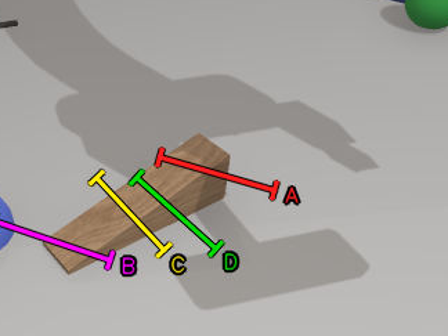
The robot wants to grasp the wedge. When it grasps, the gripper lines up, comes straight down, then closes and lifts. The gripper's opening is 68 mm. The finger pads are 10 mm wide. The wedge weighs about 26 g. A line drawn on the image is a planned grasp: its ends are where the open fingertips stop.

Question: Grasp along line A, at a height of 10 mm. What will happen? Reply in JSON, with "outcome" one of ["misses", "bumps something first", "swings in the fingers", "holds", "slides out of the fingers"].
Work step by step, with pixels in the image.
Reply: Open fingertips: (159, 157) and (274, 190)
Way in: clear.
The fingers overlap it by 20 mm from their tips.
They meet a corner or a slope.
That's too steep for friction to hold.
Answer: {"outcome": "slides out of the fingers"}
